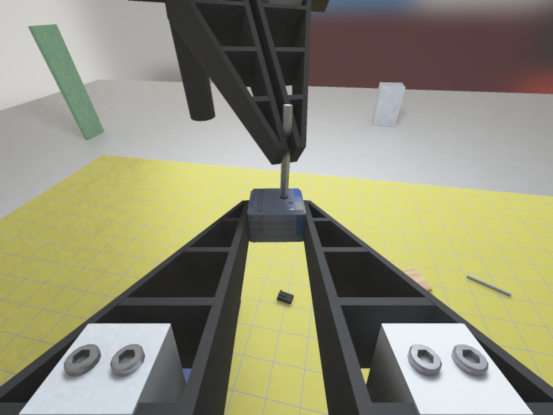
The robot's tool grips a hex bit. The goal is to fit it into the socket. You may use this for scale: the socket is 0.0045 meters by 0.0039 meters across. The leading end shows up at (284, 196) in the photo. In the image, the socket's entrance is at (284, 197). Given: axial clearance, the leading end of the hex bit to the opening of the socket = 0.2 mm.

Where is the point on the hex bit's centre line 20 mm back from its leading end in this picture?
(285, 154)
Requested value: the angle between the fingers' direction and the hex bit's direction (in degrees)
47
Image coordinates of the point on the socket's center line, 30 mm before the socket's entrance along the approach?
(285, 131)
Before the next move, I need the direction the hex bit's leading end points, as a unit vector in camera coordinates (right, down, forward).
[-0.02, 0.88, 0.48]
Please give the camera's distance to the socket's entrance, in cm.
12.0 cm
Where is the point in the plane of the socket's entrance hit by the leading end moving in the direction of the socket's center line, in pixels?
(283, 196)
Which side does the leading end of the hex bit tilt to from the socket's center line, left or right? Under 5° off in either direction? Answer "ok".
ok
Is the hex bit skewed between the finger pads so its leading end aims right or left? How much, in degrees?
2° left
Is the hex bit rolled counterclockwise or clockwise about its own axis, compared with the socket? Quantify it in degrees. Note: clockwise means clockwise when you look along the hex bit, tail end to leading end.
Can't tell exactly from this view: somewhere between 37° clockwise and 18° counterclockwise. I'd look again from closer, or from another side.
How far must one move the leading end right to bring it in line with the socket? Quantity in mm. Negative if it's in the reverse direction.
0.0
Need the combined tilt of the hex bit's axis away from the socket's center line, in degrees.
2
